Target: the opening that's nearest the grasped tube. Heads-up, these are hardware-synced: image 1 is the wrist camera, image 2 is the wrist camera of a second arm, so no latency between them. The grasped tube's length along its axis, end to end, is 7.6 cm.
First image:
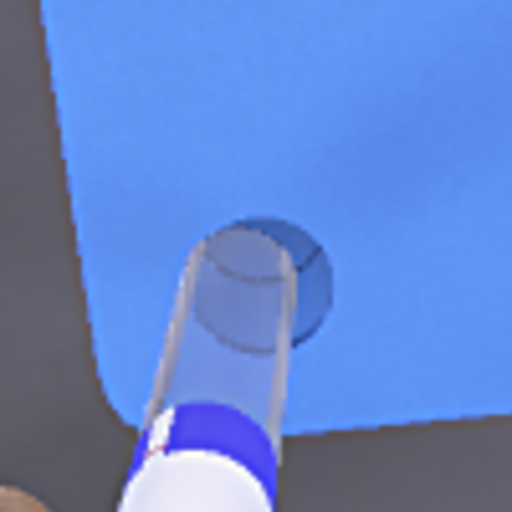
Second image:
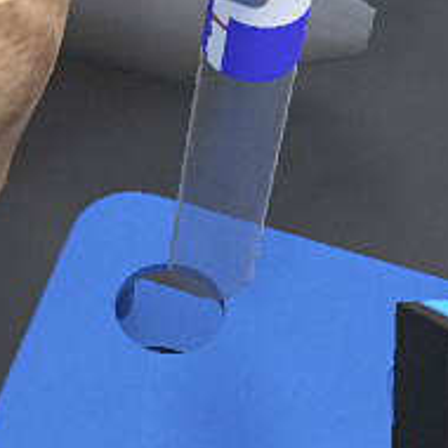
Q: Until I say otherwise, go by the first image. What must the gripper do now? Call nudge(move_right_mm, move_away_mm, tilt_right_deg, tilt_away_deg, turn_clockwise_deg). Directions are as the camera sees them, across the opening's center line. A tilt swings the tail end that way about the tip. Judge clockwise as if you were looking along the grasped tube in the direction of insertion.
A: nudge(1.9, 3.6, 3, 0, 0)
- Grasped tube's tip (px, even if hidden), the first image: [240, 280]
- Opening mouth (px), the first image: [261, 287]
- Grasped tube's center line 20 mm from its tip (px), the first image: [223, 371]
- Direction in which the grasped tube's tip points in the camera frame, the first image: [0.06, -0.50, 0.87]
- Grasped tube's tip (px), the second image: [210, 269]
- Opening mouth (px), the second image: [169, 308]
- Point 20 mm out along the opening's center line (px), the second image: [183, 208]
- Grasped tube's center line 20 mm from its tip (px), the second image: [230, 156]
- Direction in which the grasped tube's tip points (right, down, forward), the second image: [0.01, 0.61, 0.80]
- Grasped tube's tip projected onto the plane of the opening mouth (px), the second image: [203, 307]
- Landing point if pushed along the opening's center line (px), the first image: [240, 249]
